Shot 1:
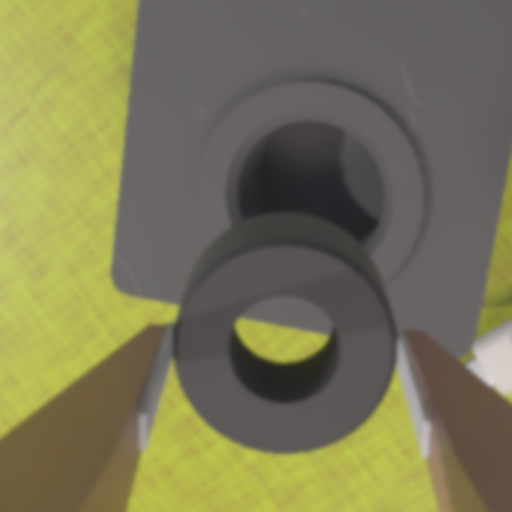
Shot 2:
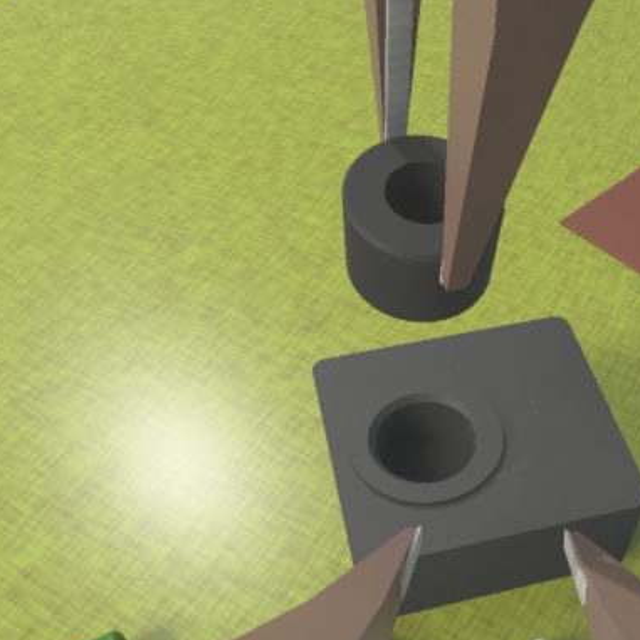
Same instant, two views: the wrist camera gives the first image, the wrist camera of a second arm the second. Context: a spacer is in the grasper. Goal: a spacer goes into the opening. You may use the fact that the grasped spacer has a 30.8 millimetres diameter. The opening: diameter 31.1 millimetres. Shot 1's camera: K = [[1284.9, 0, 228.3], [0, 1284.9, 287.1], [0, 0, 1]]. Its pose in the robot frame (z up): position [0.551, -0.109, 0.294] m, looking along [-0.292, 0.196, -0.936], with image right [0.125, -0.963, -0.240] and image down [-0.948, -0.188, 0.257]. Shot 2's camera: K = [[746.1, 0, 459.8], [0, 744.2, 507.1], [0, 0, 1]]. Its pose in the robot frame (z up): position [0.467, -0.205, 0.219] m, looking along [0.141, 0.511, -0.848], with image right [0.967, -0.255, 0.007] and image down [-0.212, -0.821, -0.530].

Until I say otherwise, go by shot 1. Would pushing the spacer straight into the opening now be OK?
No. Swing the spacer's rear end 11 degrees left, pivoting on its leading end. Shift the spacer 1.03 cm left and 0.27 cm up in the image. Then push it straight in.
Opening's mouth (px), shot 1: x=308, y=197
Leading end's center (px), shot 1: x=284, y=313
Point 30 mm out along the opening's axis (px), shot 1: x=278, y=228
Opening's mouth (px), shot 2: x=425, y=436
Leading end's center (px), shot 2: x=419, y=261
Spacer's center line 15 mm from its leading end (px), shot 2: x=423, y=209
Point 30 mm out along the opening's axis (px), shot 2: x=421, y=368
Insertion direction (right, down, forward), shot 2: [-0.01, 0.53, 0.85]
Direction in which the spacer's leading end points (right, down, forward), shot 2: [-0.10, 0.37, 0.92]
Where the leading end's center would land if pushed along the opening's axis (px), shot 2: x=429, y=465
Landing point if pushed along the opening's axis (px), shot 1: x=357, y=212
